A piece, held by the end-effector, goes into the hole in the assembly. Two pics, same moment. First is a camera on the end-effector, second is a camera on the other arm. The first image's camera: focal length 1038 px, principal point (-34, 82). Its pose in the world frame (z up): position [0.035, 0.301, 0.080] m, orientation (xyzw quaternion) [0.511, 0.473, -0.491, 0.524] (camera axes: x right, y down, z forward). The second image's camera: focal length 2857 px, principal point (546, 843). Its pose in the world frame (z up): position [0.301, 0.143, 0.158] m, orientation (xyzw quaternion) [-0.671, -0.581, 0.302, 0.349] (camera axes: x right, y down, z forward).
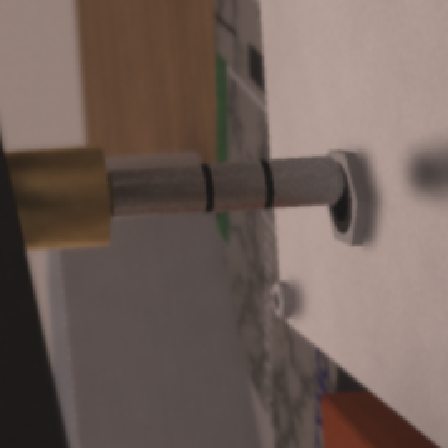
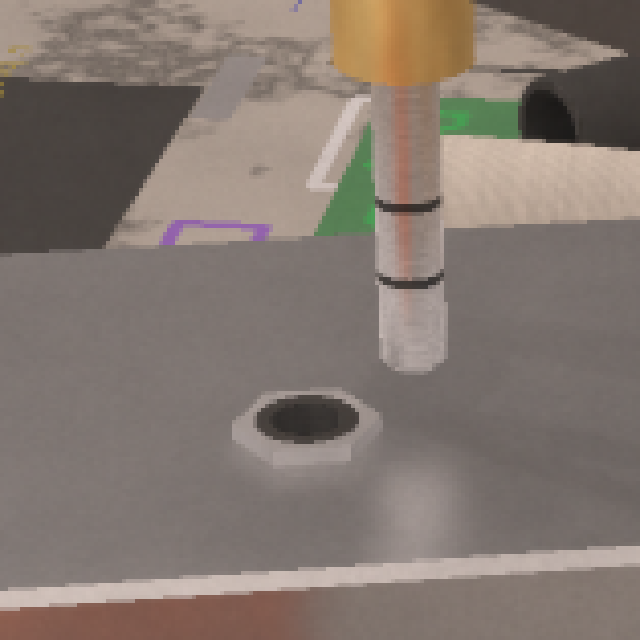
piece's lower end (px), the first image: (338, 179)
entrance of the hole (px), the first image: (339, 197)
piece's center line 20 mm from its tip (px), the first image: (181, 189)
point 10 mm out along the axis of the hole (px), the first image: (266, 202)
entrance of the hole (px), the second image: (306, 419)
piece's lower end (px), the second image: (414, 363)
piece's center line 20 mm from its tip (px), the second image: (407, 165)
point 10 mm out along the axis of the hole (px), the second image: (301, 322)
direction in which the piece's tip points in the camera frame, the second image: [0.00, 0.82, 0.57]
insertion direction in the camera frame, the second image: [0.00, 0.82, 0.57]
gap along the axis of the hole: 3 mm
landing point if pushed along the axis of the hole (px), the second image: (414, 395)
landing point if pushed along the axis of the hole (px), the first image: (364, 177)

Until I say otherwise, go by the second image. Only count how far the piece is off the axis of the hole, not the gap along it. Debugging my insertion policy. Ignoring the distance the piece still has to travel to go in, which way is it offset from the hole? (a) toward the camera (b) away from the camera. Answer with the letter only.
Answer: b

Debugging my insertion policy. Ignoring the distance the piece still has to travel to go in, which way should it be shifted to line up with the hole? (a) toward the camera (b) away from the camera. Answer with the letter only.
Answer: a

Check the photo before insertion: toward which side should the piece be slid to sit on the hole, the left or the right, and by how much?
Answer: The left, 10 mm
